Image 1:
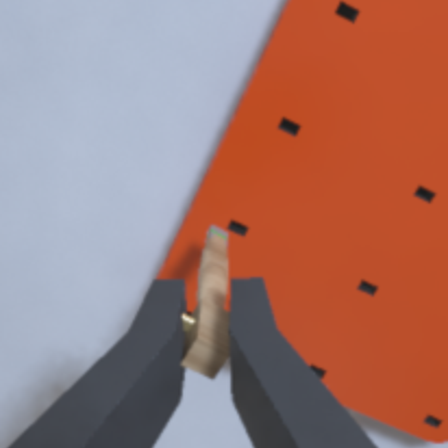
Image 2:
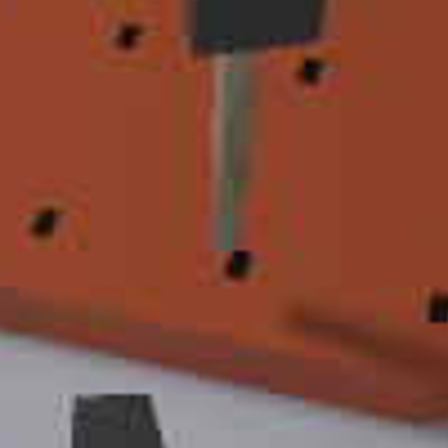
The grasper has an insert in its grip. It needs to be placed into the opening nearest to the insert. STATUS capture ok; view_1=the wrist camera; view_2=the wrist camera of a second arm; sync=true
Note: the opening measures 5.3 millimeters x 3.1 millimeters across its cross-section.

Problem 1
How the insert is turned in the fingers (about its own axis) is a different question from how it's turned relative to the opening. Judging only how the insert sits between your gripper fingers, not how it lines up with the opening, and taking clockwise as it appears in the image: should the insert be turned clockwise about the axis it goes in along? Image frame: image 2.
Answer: No
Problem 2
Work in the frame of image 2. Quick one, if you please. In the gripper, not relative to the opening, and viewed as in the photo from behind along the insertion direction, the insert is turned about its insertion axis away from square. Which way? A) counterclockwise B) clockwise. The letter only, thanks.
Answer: B
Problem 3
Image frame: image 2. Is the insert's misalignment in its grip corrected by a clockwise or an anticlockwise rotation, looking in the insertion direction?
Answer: Anticlockwise
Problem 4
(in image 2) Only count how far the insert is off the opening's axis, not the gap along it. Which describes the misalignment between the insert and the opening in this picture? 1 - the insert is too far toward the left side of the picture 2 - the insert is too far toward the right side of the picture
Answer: 1
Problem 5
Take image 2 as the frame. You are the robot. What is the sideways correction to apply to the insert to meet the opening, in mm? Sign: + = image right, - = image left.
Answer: +1.7 mm
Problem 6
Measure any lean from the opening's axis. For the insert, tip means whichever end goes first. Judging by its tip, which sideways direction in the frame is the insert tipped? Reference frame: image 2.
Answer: Left
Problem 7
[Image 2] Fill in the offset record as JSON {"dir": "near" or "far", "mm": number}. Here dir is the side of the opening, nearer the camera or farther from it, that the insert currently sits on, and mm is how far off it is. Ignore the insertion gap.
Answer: {"dir": "near", "mm": 5.6}
